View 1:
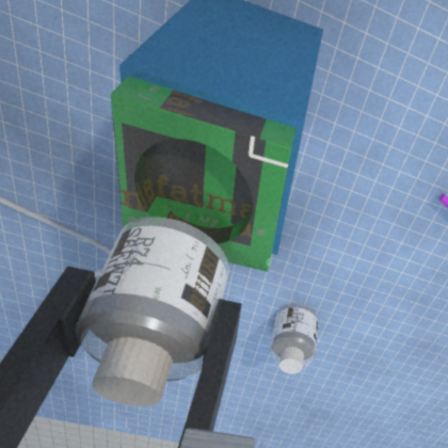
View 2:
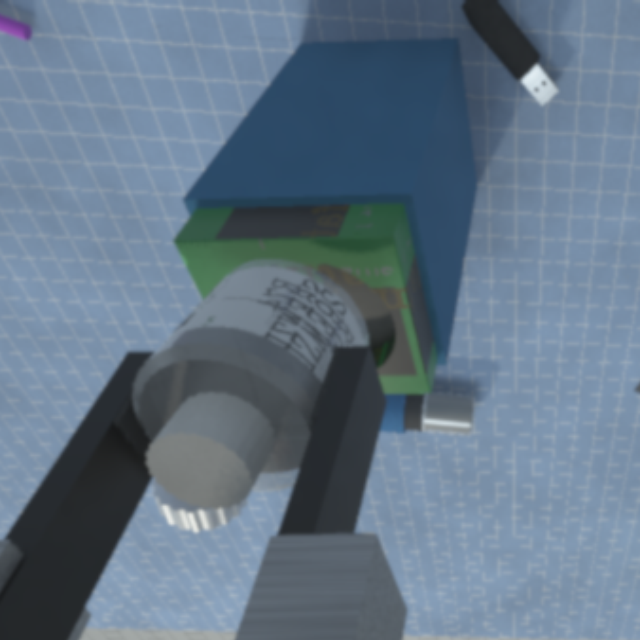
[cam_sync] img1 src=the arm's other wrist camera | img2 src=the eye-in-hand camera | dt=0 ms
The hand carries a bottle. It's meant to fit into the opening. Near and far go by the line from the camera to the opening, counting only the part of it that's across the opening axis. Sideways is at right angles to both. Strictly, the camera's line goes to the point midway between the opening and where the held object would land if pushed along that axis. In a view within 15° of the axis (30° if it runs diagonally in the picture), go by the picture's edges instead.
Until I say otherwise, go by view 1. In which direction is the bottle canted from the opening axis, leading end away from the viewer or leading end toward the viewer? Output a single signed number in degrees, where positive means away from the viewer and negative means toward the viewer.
-9
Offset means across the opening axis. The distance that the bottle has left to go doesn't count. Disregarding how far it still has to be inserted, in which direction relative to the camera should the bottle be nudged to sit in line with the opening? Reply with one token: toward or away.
toward
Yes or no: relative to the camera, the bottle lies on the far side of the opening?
Yes
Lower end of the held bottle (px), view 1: (177, 254)
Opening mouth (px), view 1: (195, 196)
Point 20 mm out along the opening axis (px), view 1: (179, 230)
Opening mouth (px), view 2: (321, 324)
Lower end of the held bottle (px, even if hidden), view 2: (294, 327)
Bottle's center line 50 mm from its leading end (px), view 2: (203, 467)
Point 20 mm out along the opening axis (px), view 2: (302, 376)
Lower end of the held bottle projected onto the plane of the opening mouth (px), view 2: (312, 284)
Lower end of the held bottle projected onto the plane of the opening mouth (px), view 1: (189, 225)
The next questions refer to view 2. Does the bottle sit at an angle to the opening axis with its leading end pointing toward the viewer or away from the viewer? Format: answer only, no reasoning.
Away
